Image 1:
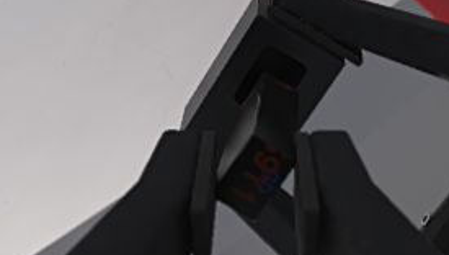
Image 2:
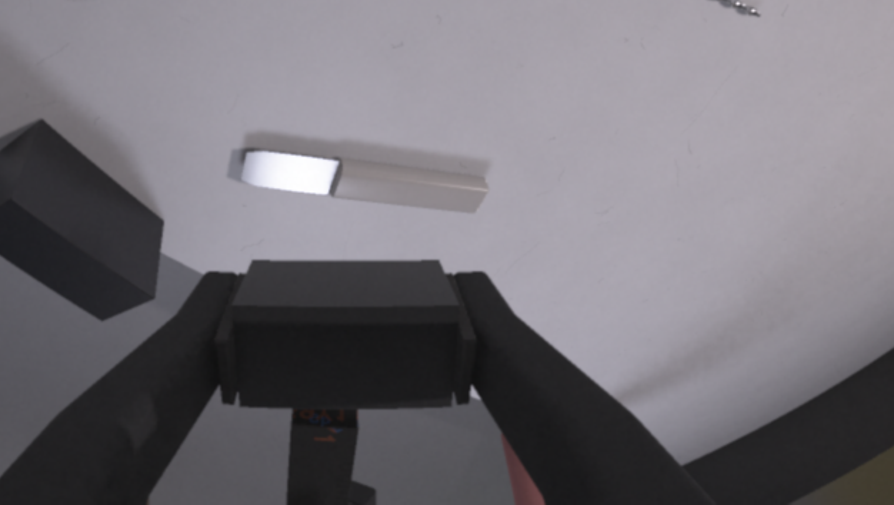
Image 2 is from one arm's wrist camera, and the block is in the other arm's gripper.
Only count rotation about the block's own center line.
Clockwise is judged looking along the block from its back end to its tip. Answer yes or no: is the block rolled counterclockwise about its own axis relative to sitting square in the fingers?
no

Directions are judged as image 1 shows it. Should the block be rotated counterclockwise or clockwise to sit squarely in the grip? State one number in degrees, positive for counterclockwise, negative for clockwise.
32

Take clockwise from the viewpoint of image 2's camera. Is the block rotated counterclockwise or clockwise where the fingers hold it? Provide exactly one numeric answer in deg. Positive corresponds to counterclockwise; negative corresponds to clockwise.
32
